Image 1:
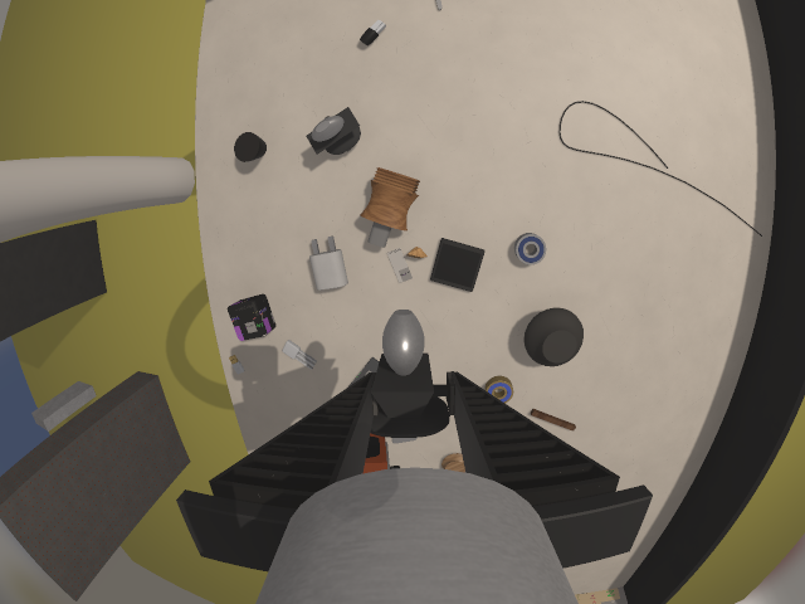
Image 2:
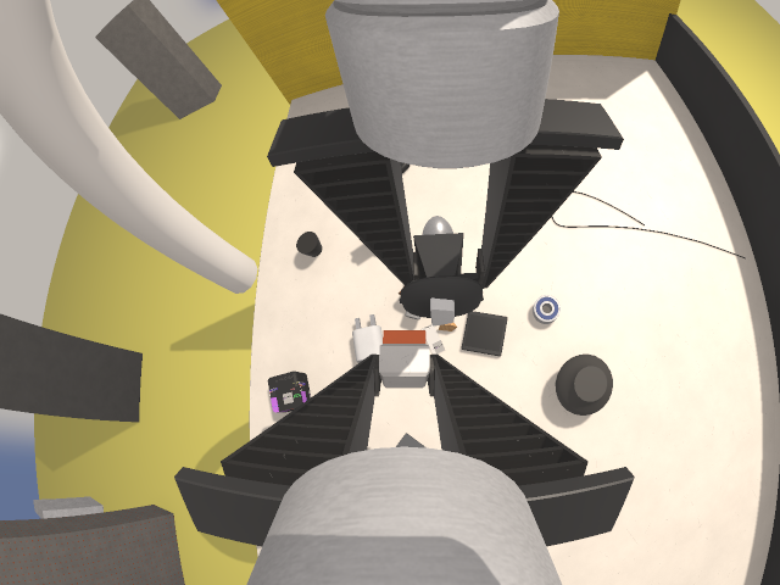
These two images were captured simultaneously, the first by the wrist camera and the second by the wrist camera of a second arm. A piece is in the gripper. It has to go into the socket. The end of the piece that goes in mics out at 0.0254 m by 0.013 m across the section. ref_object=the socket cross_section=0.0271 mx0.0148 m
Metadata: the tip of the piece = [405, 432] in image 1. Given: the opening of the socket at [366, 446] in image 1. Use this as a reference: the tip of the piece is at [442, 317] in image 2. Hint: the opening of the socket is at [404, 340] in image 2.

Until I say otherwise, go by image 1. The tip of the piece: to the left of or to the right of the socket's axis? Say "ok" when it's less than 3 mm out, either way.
Right
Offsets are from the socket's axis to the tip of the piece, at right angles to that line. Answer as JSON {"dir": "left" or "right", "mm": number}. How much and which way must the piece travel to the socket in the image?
{"dir": "left", "mm": 21.4}
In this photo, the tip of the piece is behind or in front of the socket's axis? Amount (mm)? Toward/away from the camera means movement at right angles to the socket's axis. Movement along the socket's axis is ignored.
4.6 mm in front
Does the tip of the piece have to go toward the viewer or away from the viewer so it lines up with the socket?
Away
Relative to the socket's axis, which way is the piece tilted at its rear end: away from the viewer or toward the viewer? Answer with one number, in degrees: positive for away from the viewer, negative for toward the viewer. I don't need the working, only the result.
0.9
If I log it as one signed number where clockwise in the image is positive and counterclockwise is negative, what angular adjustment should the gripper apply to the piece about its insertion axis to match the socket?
-6.1°
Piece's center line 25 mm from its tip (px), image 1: [404, 389]
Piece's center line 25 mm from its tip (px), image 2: [440, 278]
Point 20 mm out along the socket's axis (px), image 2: [404, 307]
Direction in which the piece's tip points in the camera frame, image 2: [0.01, 0.90, -0.44]
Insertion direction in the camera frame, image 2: [0.00, 0.91, -0.42]
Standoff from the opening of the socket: 11.3 mm
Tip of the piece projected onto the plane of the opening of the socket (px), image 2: [443, 337]
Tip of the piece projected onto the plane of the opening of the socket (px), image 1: [405, 449]
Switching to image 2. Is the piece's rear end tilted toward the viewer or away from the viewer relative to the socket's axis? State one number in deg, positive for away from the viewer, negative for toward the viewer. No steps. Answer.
0.9
